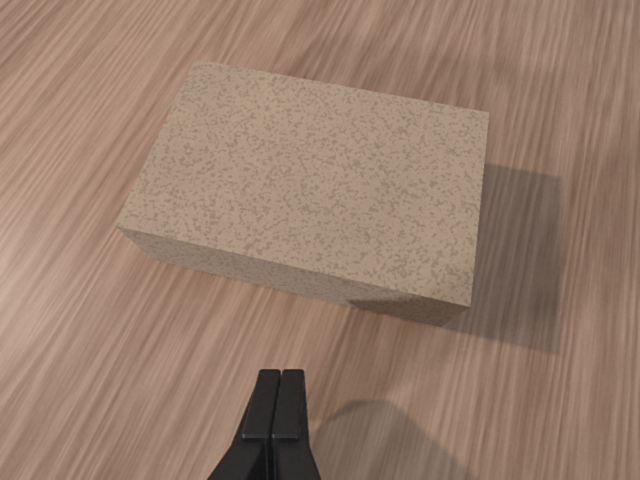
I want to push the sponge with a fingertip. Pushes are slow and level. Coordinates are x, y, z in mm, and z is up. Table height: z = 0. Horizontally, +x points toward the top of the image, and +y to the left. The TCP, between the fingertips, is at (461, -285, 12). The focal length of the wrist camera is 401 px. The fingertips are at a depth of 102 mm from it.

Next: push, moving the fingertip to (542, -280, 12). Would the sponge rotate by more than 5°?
Yes.

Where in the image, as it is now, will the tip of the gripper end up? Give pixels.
(275, 145)

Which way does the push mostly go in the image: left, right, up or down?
up

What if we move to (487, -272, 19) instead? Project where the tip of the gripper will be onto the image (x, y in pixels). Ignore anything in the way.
(235, 300)

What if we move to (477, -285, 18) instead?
(283, 342)
